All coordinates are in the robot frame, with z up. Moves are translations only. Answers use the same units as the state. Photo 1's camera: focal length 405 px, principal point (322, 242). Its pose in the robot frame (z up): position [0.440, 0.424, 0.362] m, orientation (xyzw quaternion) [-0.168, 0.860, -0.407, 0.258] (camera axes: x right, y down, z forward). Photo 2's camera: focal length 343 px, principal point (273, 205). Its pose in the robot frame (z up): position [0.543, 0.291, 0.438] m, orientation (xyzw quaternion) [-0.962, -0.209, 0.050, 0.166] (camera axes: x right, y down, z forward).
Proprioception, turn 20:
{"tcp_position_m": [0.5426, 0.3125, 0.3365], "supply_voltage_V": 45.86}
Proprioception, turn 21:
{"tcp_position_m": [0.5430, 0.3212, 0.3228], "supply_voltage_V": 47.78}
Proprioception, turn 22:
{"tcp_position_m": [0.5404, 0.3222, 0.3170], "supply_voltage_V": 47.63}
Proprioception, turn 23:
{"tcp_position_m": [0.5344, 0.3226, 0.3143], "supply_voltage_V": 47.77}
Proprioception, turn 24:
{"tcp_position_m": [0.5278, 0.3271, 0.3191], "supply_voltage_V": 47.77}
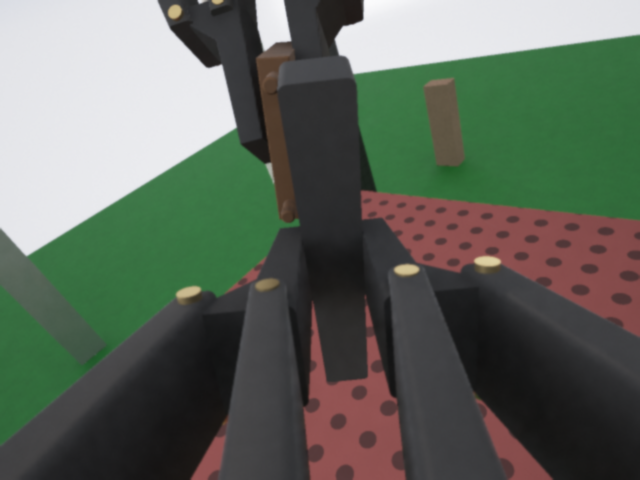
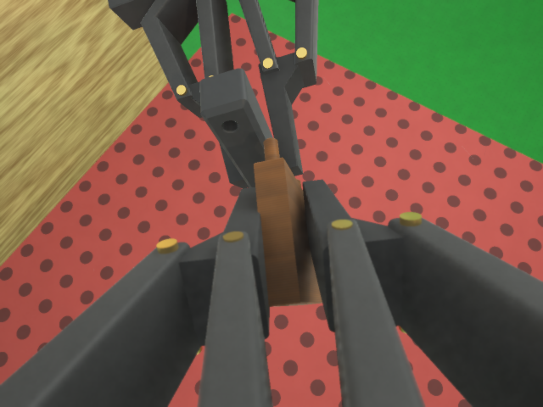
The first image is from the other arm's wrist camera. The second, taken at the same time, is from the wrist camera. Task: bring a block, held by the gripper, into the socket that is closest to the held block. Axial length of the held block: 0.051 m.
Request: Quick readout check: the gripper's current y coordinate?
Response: 0.3271
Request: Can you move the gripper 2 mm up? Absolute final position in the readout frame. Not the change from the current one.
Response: [0.5278, 0.3271, 0.3211]
